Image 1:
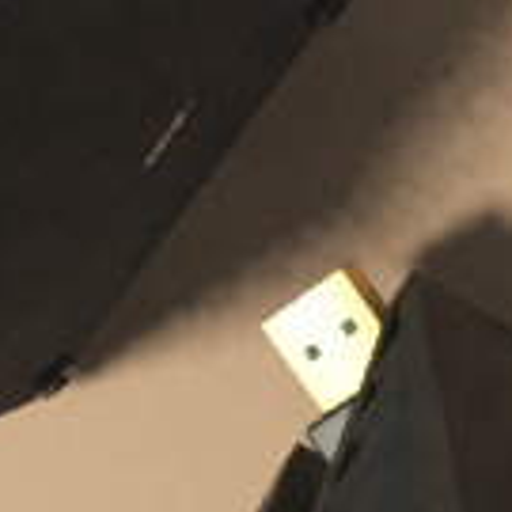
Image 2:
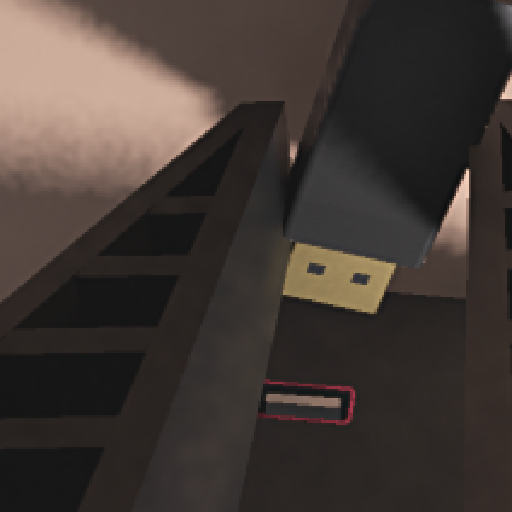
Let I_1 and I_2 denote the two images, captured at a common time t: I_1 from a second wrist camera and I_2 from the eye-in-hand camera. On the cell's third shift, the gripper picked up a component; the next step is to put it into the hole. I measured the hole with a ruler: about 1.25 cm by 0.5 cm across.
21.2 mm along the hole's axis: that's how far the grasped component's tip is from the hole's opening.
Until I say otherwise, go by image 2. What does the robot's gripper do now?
Swing the component's back end 15.1 degrees left, pivoting on its tip. Twist it 4.0 degrees clockwise, as seen from its back end. Shift the component 3 mm left. Then push it straight in.
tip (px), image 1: [307, 292]
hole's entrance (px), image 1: [171, 138]
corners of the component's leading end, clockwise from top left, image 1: [259, 325], [341, 266], [355, 258], [275, 316]
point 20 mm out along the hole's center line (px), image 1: [314, 262]
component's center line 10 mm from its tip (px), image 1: [361, 367]
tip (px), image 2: [327, 290]
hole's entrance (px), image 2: [301, 402]
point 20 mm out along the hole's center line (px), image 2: [298, 300]
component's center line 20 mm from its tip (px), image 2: [373, 176]
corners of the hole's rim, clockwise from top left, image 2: [256, 382], [352, 390], [347, 421], [249, 413]
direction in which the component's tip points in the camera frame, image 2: [-0.36, 0.67, 0.65]
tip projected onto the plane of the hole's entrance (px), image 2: [328, 398]
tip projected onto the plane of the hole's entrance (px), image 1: [158, 162]
